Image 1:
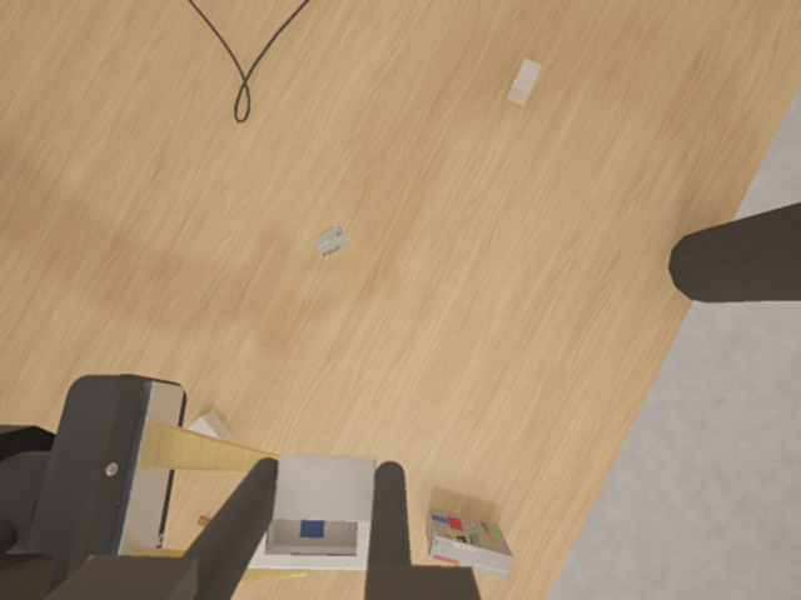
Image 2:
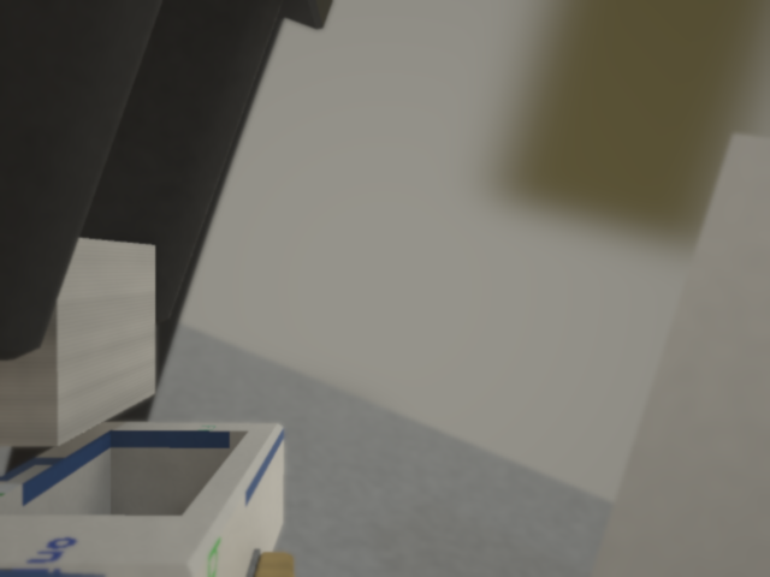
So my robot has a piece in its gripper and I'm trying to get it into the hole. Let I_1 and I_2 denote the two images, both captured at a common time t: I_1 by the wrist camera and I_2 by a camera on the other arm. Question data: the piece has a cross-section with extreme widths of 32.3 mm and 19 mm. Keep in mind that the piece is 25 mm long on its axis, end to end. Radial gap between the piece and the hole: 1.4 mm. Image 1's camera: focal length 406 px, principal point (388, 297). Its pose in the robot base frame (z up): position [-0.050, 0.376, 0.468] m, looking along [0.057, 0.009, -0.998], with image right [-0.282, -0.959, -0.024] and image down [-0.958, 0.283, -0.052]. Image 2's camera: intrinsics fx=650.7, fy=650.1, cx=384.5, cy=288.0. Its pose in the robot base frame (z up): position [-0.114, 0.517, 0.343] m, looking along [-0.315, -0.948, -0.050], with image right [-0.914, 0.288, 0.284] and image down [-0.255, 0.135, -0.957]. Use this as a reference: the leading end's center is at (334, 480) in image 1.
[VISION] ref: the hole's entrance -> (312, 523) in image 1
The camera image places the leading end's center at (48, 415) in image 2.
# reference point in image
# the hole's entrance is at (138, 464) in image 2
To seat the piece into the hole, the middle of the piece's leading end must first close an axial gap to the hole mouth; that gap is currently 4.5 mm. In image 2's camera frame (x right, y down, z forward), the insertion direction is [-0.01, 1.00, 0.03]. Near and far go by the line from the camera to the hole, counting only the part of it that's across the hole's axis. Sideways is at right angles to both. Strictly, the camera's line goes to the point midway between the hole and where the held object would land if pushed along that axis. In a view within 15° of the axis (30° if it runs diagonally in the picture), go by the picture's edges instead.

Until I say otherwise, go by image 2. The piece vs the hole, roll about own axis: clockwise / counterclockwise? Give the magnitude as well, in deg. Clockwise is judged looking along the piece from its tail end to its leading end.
Clockwise, 1°

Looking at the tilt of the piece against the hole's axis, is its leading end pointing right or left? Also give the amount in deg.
0°

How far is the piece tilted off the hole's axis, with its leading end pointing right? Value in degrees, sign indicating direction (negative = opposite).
0

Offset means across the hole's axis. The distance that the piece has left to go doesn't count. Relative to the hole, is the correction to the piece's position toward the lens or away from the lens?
Toward the lens

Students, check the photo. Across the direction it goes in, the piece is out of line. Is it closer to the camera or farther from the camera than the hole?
Farther
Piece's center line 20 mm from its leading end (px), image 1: (327, 486)
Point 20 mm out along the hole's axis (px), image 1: (302, 535)
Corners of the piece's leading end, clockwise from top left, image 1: (295, 453), (376, 455), (374, 508), (290, 506)
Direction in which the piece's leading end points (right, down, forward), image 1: [0.00, 0.32, 0.95]
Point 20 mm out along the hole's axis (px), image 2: (138, 311)
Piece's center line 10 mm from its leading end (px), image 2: (48, 345)
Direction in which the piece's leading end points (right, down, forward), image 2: [-0.01, 1.00, 0.03]
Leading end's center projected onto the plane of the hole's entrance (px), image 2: (48, 446)
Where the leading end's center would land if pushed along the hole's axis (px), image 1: (335, 479)
